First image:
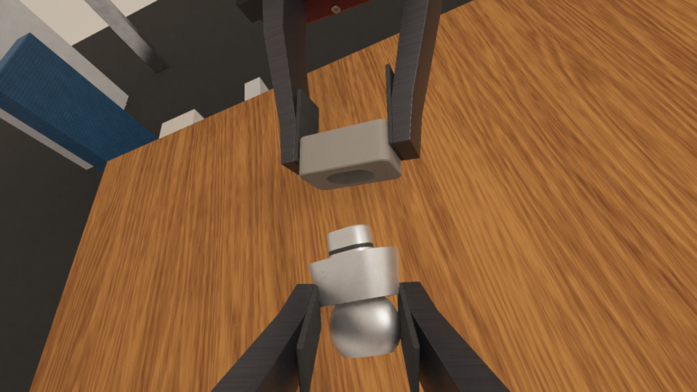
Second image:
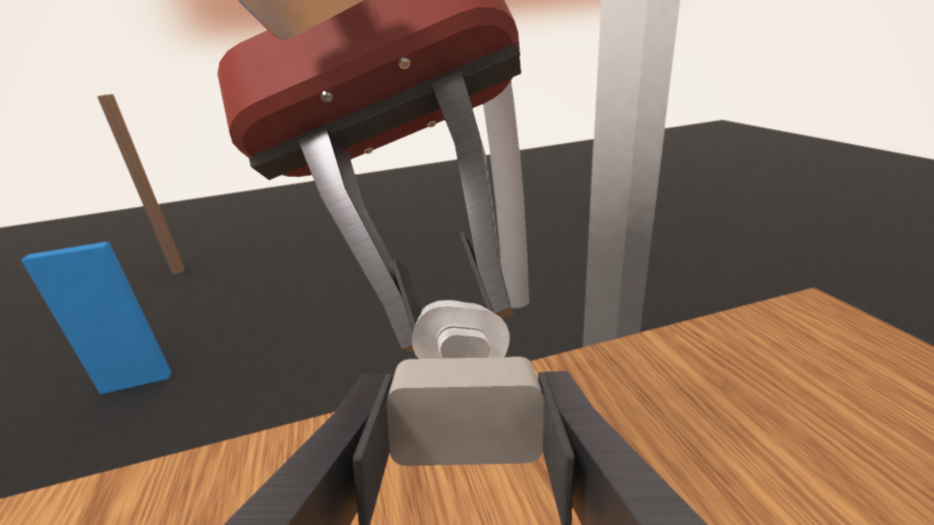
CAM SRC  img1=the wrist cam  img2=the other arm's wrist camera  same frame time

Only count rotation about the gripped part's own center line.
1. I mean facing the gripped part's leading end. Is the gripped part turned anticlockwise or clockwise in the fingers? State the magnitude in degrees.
30° clockwise
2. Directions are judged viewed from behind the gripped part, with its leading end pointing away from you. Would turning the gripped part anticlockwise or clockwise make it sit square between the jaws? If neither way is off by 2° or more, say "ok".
Clockwise
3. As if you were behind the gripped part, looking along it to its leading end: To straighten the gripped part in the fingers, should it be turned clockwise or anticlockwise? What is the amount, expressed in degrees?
30° clockwise
